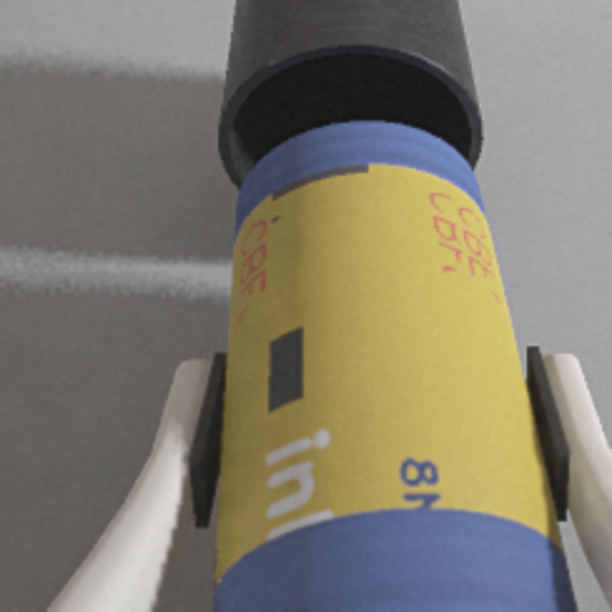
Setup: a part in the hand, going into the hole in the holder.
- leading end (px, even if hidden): (358,202)
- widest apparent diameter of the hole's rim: 242 px
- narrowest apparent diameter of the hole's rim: 172 px
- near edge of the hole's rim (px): (347,53)
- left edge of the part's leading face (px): (249,210)
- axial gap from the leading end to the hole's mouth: 11 mm
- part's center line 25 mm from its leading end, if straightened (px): (363,330)
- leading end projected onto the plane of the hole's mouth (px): (356,157)

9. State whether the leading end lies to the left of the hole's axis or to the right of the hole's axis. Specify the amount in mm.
1 mm right

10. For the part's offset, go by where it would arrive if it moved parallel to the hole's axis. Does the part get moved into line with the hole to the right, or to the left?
left

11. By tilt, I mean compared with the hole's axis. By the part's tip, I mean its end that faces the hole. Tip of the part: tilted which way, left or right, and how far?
2° to the left

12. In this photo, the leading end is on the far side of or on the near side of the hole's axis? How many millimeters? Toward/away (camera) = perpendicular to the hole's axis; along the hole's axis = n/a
3 mm to the far side

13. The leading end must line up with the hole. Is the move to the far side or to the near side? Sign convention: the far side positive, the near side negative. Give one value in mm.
-3

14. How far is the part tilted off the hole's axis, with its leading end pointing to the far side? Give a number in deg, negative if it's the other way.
1
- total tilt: 2°
